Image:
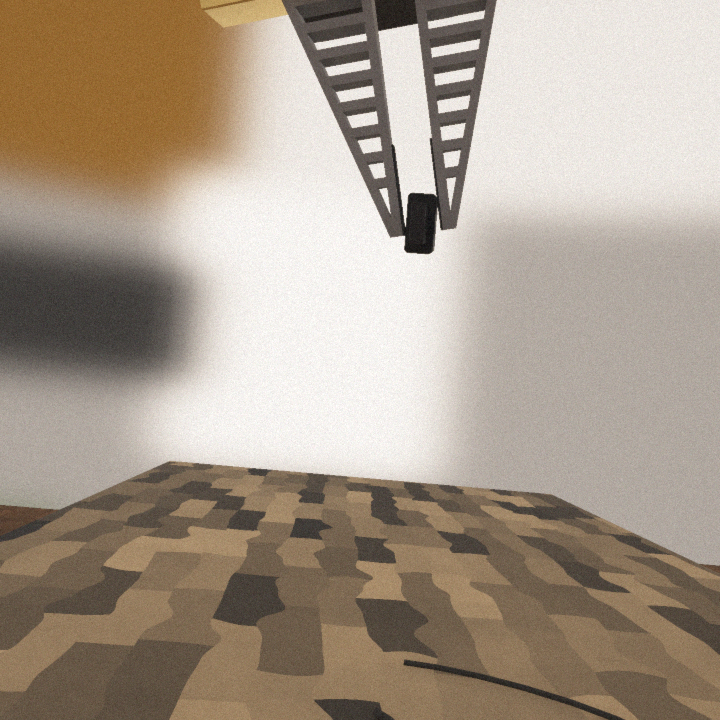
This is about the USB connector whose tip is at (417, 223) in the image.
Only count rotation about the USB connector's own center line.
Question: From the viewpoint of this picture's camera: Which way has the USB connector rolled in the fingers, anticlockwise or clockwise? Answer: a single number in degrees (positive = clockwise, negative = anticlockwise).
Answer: 12
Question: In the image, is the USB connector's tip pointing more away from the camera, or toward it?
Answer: Toward
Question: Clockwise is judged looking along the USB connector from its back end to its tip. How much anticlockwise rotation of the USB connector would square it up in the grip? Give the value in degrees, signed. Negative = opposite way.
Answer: -12
